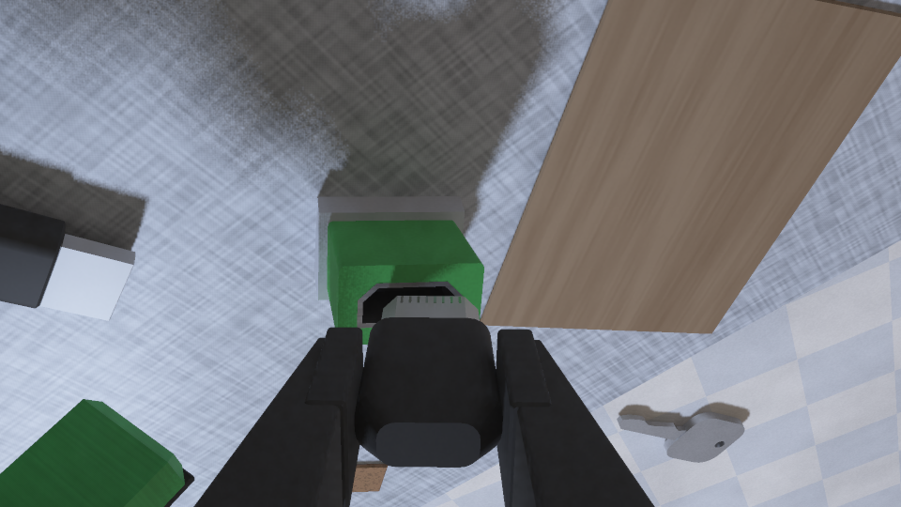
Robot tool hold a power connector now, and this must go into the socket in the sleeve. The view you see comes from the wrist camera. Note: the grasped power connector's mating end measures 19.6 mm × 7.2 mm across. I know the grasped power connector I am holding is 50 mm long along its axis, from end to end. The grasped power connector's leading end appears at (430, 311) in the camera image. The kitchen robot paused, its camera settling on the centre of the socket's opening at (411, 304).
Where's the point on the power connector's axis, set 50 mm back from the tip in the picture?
(428, 444)
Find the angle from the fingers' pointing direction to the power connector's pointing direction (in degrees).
0°
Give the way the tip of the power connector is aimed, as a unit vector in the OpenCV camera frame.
[-0.02, -0.32, 0.95]
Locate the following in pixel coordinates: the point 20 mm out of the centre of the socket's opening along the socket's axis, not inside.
(430, 350)
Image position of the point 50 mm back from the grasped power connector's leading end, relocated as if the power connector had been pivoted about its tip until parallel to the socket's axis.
(496, 457)
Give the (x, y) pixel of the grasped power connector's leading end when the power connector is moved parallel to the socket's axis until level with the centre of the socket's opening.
(427, 305)
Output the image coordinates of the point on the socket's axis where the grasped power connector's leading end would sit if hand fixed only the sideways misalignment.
(413, 310)
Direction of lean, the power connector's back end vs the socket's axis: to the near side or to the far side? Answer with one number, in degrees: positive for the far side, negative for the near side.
-8
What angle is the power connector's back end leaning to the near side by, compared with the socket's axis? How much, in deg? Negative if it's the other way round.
8
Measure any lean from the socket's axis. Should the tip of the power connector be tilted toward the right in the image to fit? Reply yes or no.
no
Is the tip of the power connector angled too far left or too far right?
Too far right
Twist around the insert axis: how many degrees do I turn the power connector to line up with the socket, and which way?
2°, clockwise
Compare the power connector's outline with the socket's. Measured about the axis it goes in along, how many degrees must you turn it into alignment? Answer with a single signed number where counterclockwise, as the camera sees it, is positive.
-2 degrees
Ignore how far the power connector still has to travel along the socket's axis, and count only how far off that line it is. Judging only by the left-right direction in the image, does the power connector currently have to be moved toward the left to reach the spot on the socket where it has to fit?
Yes
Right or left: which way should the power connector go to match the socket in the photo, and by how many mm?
Left, 3.1 mm
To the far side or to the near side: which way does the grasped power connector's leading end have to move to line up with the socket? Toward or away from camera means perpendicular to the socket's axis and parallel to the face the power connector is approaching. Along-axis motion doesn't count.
near side
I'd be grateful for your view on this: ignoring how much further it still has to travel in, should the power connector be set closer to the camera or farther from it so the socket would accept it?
closer
